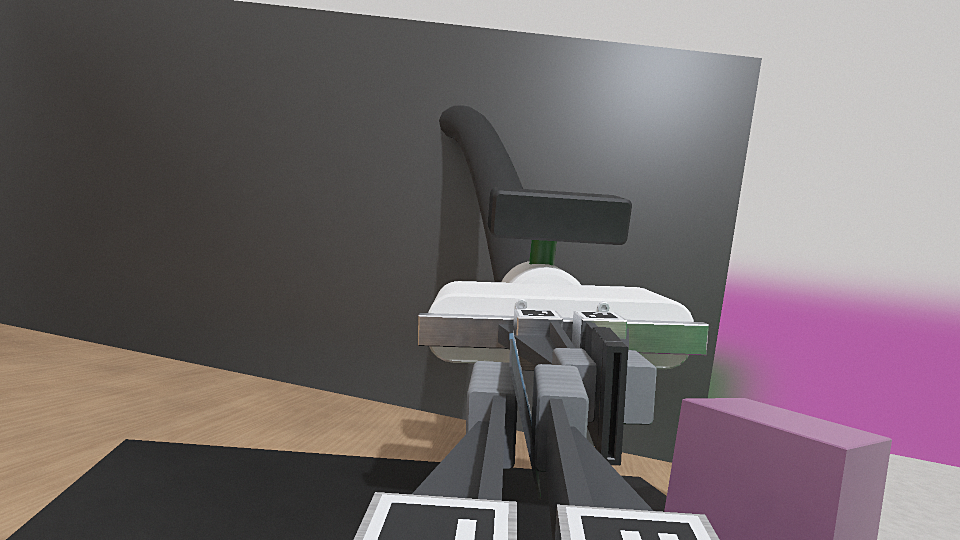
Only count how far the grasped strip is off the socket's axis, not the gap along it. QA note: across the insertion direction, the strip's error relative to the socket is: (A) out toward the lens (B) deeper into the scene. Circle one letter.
A
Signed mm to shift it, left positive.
-19.6 mm
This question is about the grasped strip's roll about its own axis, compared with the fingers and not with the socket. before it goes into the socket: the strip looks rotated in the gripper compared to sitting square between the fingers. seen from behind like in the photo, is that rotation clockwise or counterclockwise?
counterclockwise
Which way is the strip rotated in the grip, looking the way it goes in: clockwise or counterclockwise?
counterclockwise
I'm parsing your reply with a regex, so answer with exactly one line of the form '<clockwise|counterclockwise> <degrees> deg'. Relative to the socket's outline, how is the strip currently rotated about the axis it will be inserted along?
counterclockwise 14 deg
